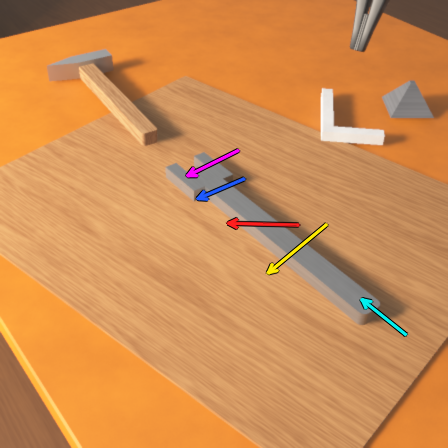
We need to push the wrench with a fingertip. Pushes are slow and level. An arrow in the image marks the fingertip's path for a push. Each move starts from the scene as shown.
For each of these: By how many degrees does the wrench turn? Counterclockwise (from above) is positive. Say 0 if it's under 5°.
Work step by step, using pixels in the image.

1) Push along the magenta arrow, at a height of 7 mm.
Center of mass: (257, 223)
Path: (237, 150) to (187, 175)
Looking along the push, its line passes 113 mm right of the center of mass.
Pushing on the right turns it counterclockwise.
Answer: 12

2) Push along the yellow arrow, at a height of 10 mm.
Center of mass: (257, 223)
Path: (326, 224) to (268, 272)
Looking along the push, its line passes 56 mm left of the center of mass.
Pushing on the left turns it clockwise.
Answer: -21
